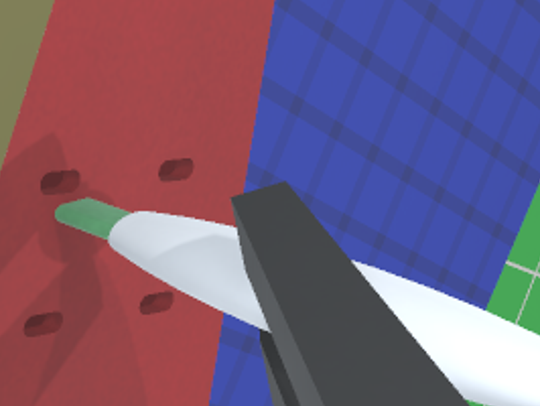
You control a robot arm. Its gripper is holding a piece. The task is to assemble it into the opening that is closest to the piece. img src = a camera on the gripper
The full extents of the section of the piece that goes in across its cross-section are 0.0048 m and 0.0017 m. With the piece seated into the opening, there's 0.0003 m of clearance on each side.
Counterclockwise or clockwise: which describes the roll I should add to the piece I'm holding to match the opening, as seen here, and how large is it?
Clockwise, 9°.
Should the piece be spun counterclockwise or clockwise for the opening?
Clockwise
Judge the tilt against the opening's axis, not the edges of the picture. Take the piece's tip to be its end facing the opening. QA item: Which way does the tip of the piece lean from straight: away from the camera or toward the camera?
The tip leans 5° away from the camera.
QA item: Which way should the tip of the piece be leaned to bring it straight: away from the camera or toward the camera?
The tip should be leaned 5° toward the camera.
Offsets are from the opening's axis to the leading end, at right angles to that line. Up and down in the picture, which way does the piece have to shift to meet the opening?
Up
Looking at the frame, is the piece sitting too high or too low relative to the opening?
Too low
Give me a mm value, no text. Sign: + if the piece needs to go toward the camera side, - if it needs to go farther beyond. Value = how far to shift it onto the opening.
2.6
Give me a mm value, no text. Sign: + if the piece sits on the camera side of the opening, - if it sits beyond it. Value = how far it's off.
-2.6
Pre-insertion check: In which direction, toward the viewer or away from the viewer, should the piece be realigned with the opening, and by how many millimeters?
Toward the viewer, 2.6 mm
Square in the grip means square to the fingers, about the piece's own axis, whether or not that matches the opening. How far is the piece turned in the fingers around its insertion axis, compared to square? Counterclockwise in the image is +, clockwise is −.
-19°
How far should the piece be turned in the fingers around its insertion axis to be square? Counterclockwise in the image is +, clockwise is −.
19°
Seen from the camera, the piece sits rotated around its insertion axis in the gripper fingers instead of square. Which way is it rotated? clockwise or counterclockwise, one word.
clockwise
